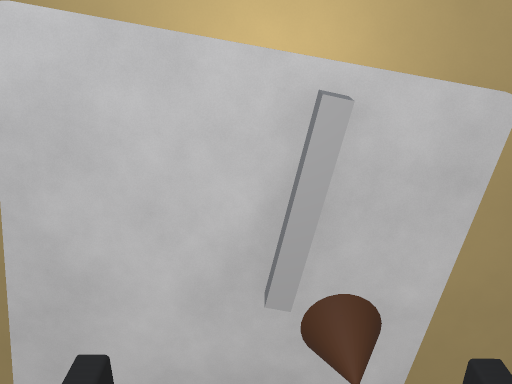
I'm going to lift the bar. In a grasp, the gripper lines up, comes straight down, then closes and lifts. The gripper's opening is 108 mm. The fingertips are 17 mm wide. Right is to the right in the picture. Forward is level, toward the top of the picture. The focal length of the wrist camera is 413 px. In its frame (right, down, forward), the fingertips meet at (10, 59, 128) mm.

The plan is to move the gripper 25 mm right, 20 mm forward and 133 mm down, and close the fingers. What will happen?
It's held firmly, and lifts cleanly.

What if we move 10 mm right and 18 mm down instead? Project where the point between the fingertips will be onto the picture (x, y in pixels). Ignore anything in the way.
(312, 339)

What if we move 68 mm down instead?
(278, 261)

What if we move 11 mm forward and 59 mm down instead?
(279, 250)

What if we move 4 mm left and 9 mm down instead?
(275, 359)
